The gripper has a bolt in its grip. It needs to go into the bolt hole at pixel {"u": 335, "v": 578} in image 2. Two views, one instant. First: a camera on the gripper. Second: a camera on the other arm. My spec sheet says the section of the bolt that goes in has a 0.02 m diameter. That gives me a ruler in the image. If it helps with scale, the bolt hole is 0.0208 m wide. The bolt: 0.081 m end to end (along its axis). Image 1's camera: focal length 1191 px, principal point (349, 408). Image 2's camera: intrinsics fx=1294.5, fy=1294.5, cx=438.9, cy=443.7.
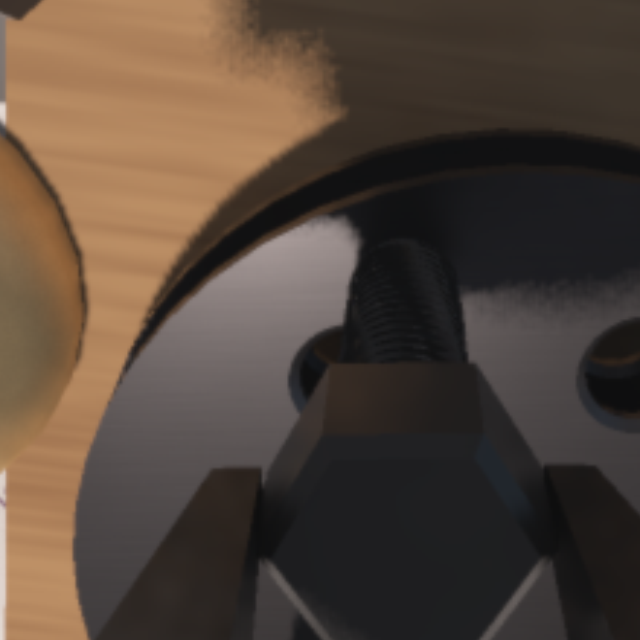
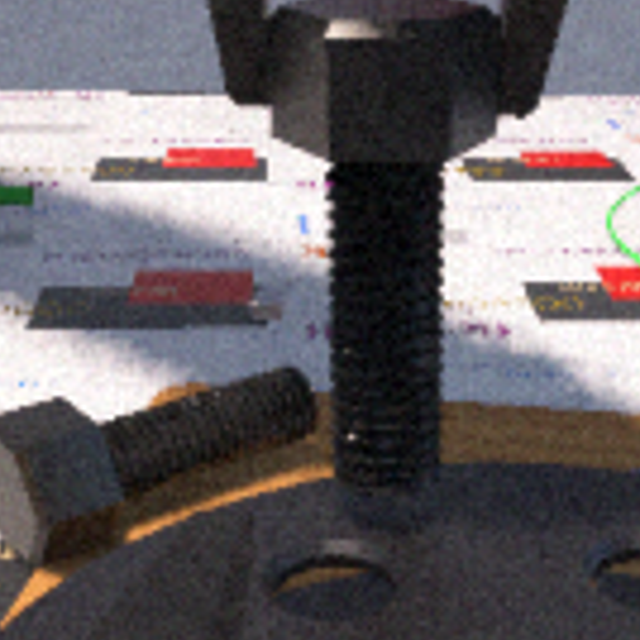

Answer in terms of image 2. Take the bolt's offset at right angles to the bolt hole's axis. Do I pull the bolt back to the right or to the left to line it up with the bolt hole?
left

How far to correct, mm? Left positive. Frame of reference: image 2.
8.8 mm

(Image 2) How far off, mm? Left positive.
-8.8 mm

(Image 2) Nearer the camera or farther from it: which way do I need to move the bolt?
Nearer the camera.
